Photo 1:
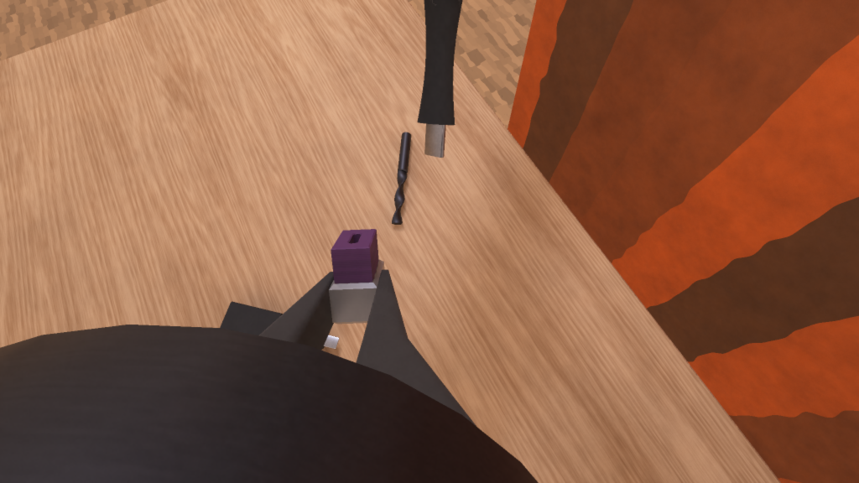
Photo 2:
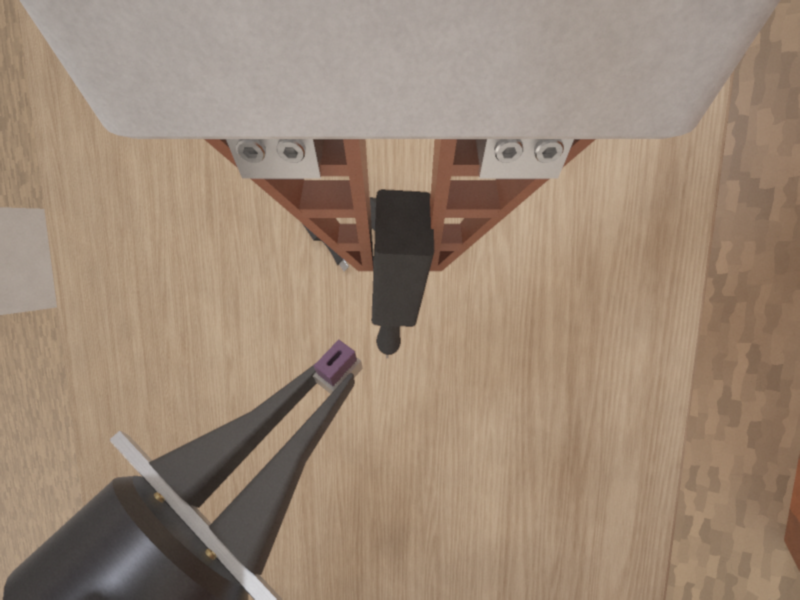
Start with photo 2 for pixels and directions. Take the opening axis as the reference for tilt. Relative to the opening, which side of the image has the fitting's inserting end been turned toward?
Left

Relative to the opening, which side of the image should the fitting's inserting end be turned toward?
Right

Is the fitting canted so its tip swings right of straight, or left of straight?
Left

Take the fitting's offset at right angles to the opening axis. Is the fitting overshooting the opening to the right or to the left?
right

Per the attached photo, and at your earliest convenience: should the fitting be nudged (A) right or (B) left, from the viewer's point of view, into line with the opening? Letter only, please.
B

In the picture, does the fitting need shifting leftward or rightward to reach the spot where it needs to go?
It needs shifting leftward.

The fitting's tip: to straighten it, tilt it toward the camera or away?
Toward, by 4°.

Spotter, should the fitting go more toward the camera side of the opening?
No

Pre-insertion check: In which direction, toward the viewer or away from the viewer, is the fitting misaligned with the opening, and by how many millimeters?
Toward the viewer, 12 mm

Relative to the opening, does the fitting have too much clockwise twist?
No.

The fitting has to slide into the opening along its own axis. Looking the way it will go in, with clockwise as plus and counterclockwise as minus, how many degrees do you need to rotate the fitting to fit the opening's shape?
+38°

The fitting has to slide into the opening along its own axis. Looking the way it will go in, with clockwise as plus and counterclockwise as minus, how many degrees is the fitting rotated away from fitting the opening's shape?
-38°
